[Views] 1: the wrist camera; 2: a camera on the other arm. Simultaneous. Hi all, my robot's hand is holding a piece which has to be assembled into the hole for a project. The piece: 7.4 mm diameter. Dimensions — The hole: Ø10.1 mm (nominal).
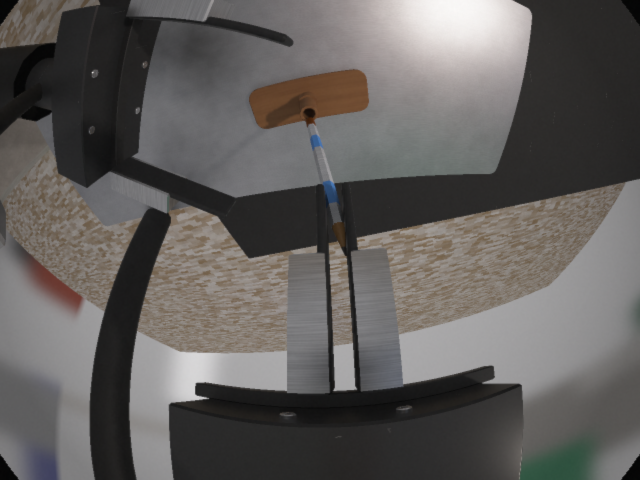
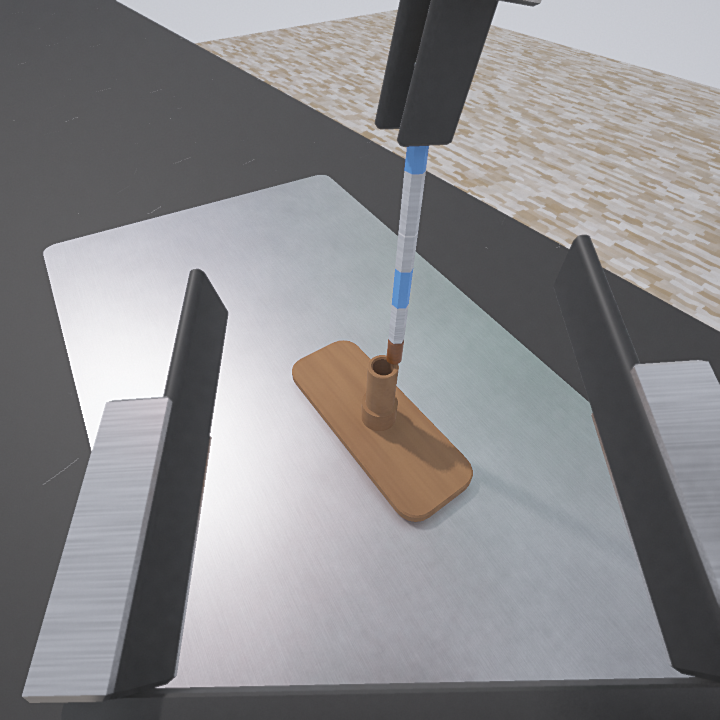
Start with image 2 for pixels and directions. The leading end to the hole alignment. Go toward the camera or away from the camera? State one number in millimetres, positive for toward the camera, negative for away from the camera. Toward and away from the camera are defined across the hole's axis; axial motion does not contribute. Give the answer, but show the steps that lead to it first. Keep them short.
Image 2: leading end at (393, 360), hole at (383, 366)
Image 1: leading end at (309, 120), hole at (308, 114)
Let g be the gap along the axis, d the offset away from image 2's camera, and s the offset to the right in image 2
s ≈ 4.7 mm
In image 2 it looks 3.1 mm out along the axis: 0.65 g + 0.76 d - 0.01 s = 3.1
In image 1 it looks 0.4 mm across the axis (right is positive): 0.81 d - 0.58 s = 0.4
Solving: g = 0.3 mm, d = 3.9 mm
So: 3.9

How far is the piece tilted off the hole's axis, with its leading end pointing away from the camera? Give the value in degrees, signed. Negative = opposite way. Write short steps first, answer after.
If it were straight, the piece would be seen about 41° from end-on
It's seen about 47° from end-on
Its back end leans 47 - 41 = 6° away from the camera, so its leading end points toward the camera
So: -6
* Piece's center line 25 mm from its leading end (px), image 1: (313, 133)
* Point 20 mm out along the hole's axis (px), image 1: (309, 122)
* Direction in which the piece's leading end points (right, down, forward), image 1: [-0.14, -0.79, 0.60]
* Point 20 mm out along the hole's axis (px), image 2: (386, 336)
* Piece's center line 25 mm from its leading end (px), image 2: (398, 319)
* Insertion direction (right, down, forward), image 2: [-0.02, 0.66, 0.75]
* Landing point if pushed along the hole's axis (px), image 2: (393, 361)
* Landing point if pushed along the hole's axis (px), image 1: (309, 120)
